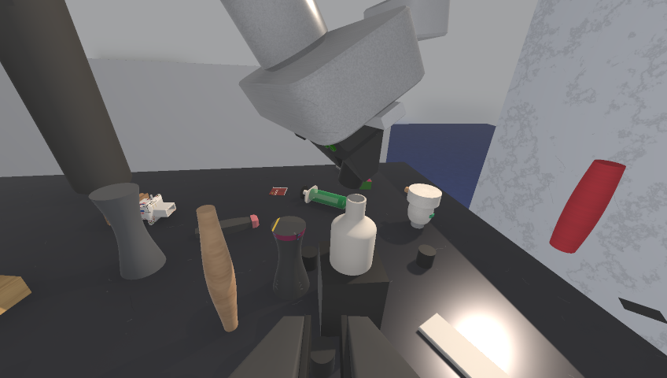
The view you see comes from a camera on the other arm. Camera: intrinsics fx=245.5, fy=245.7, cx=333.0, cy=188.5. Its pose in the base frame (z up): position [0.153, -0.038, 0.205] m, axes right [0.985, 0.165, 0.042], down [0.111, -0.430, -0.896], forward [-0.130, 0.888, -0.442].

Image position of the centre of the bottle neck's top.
(356, 198)
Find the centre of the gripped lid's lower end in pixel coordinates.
(350, 180)
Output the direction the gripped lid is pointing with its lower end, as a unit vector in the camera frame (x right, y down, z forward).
[-0.20, 0.71, 0.68]
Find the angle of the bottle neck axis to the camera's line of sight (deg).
62
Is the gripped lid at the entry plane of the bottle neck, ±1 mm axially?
No
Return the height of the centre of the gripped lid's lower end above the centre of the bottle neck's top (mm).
7.7
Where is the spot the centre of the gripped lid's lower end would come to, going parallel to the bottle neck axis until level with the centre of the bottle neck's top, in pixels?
(349, 189)
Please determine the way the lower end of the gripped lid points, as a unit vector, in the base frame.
[-0.21, 0.26, -0.94]
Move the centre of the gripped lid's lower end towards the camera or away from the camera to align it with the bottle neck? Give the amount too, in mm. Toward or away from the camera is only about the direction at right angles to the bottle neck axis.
13.9 mm towards
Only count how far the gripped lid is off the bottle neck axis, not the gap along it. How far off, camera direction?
13.9 mm too far from the camera.
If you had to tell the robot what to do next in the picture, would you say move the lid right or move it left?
I'd say move it right.
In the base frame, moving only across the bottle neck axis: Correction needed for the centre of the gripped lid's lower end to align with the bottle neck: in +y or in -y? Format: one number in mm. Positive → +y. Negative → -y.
-13.5
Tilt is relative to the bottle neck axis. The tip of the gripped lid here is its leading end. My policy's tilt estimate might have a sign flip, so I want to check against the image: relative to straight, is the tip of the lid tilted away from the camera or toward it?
The tip is tilted away from the camera.
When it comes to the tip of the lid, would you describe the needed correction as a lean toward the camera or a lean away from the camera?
Toward
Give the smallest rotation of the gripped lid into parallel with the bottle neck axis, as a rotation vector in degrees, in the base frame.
[-15, -12, 0]
